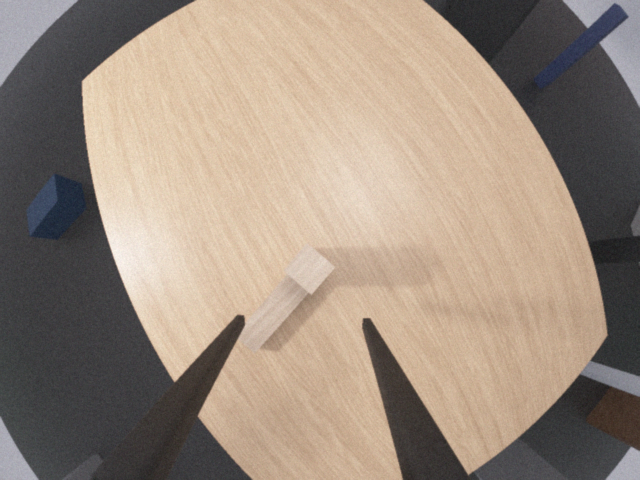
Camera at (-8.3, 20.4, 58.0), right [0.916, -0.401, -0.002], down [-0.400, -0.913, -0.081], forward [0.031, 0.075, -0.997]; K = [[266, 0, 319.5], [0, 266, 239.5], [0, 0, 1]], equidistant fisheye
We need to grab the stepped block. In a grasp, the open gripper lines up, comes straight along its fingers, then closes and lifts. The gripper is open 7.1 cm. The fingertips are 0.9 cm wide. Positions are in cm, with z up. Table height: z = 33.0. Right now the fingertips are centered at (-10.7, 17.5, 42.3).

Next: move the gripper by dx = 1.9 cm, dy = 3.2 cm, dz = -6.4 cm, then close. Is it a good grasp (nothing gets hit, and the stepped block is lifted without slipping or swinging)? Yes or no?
Yes

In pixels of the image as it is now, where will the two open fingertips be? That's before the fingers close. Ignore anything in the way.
(270, 260) and (355, 262)

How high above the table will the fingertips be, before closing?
3.0 cm
